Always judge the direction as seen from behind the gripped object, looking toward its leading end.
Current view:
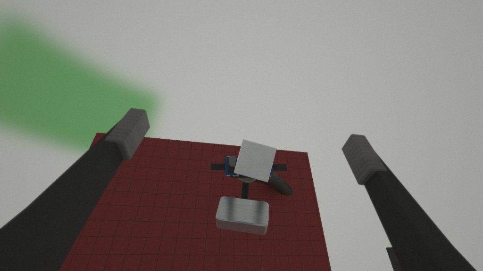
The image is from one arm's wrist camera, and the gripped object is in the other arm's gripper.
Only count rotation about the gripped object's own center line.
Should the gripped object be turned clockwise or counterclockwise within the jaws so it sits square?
clockwise
